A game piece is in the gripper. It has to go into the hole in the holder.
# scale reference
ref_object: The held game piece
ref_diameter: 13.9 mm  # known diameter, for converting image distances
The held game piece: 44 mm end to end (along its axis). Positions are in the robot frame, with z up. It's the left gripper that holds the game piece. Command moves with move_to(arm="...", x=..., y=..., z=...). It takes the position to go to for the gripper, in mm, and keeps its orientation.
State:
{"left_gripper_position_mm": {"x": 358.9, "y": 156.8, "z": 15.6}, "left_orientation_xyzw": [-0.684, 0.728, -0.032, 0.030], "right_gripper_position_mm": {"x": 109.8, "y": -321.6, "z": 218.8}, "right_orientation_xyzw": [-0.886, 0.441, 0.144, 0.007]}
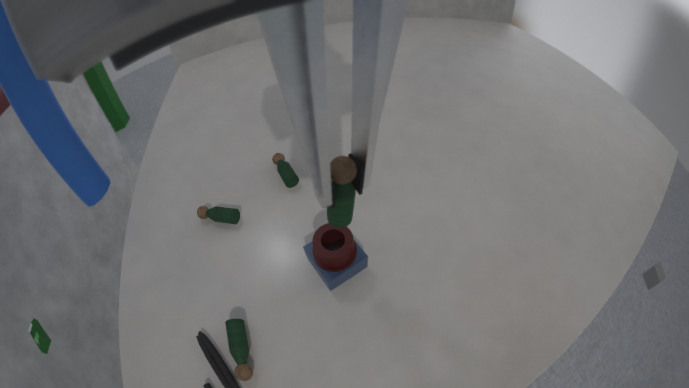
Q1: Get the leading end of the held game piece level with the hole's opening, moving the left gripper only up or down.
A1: move_to(arm="left", x=358.9, y=156.8, z=-12.7)
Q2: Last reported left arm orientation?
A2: [-0.684, 0.728, -0.032, 0.030]
